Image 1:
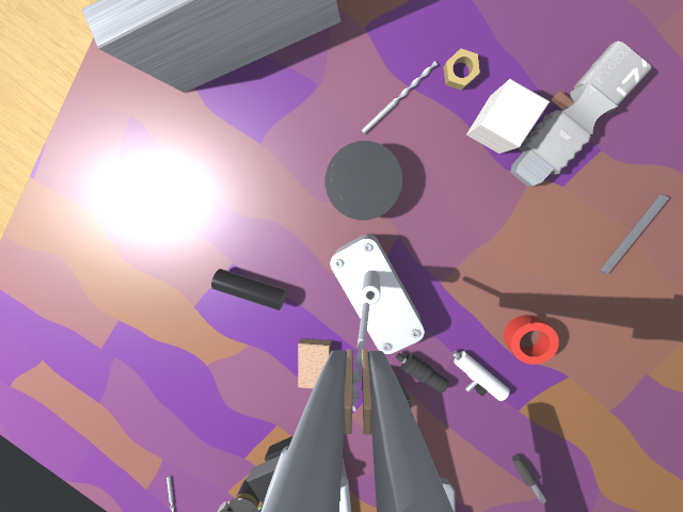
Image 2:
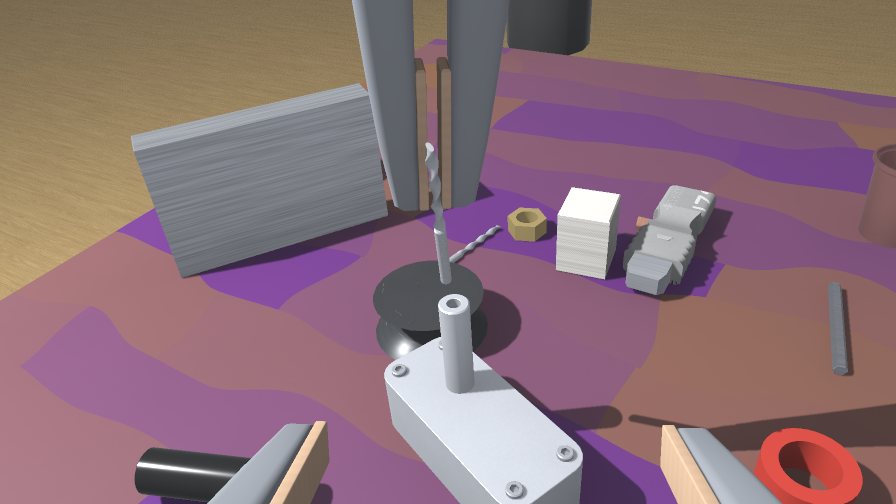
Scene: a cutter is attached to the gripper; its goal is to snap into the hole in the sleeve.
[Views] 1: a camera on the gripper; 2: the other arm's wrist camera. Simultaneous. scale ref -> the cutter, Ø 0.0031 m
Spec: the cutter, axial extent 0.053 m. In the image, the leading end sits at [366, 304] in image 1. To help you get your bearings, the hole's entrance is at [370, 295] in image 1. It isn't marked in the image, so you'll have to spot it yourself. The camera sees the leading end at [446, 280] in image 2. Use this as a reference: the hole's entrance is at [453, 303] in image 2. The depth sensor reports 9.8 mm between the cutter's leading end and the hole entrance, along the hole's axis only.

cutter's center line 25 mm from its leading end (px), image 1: [361, 344]
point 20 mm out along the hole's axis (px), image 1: [369, 309]
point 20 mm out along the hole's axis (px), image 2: [449, 247]
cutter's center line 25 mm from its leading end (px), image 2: [439, 226]
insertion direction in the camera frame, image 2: [0.06, 0.81, 0.58]
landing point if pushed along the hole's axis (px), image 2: [448, 307]
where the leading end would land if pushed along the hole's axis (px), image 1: [367, 298]
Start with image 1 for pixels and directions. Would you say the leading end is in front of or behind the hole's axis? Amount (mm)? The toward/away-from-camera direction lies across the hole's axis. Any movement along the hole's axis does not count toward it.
1.5 mm behind
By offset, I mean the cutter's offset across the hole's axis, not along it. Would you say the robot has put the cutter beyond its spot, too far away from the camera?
Yes
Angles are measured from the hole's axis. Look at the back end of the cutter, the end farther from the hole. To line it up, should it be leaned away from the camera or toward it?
Toward it
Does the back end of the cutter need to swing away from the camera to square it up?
No
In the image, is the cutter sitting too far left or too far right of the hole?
Left
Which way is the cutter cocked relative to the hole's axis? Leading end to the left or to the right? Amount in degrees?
1° right
